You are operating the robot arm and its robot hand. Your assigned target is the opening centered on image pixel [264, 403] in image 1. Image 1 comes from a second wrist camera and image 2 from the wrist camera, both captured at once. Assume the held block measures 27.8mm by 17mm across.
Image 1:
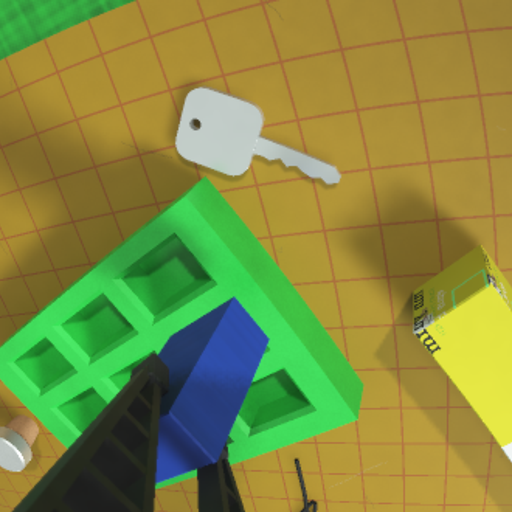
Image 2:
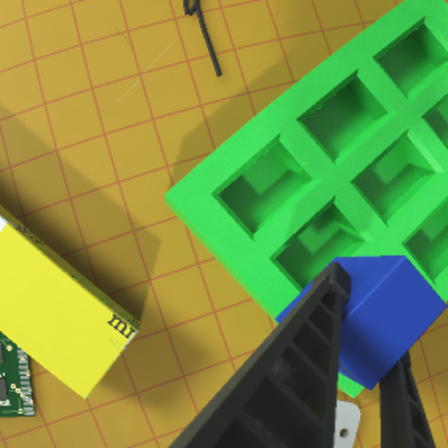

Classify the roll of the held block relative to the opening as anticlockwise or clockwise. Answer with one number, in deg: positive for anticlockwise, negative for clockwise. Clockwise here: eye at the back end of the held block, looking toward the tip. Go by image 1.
1
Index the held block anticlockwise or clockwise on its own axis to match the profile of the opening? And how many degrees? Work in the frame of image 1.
clockwise, 1°
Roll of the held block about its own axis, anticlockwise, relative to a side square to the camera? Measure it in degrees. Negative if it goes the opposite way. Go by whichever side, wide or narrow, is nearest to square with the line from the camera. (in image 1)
-26
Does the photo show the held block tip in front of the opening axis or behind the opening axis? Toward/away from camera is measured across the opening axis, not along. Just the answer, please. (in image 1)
in front
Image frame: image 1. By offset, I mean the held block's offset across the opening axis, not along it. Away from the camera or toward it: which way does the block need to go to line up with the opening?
away
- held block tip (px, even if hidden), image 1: (218, 336)
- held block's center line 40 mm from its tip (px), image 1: (171, 421)
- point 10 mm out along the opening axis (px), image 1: (257, 421)
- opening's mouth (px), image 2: (267, 186)
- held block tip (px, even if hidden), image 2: (322, 306)
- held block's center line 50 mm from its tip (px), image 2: (385, 322)
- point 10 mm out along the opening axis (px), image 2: (273, 182)
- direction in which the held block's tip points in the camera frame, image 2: [-0.27, -0.03, 0.96]
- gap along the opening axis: 20 mm
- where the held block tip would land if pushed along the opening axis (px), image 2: (306, 302)
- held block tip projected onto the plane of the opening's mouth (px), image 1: (236, 304)
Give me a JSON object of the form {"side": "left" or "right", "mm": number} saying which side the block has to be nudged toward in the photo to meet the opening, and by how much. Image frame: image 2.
{"side": "left", "mm": 14}
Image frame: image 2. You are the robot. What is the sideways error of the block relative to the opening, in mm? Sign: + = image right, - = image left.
+14 mm
